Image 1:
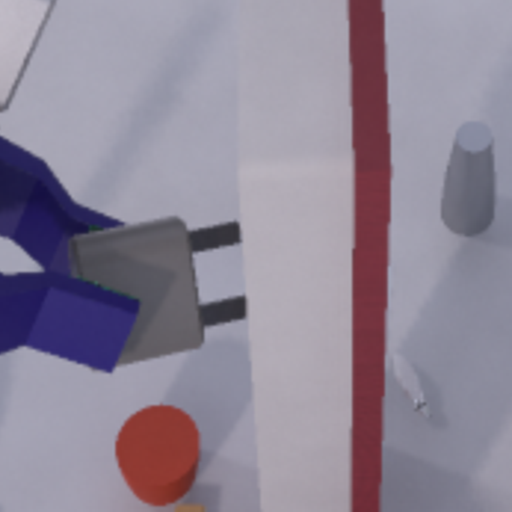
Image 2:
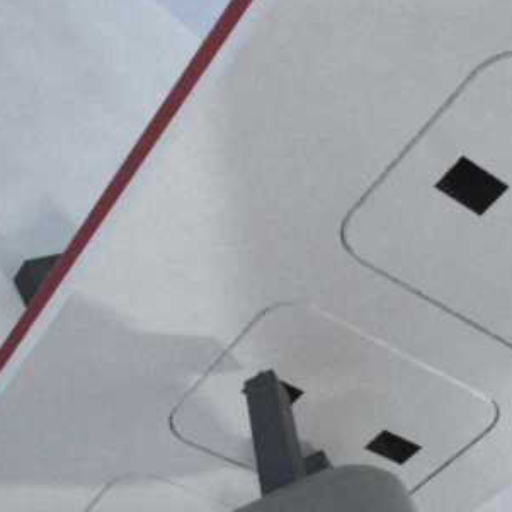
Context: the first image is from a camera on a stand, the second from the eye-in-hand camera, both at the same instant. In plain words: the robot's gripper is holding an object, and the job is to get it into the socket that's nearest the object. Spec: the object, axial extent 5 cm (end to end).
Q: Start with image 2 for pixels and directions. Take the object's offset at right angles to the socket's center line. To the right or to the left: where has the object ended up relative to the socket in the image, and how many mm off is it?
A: To the left, 6.1 mm

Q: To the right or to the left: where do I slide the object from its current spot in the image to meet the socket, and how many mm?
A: To the right, 6.1 mm

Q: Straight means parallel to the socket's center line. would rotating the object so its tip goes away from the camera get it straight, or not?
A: yes

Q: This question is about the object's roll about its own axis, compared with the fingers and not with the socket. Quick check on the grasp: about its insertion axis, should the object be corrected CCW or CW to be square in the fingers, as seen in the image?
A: CW

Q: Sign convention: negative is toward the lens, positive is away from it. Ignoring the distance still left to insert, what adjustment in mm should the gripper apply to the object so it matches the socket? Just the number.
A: 2.1

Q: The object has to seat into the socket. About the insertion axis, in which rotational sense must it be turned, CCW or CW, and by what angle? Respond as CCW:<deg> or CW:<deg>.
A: CCW:36

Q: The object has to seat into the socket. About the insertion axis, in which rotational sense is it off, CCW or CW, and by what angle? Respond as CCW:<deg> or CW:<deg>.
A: CW:36

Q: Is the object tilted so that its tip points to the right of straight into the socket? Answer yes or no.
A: no
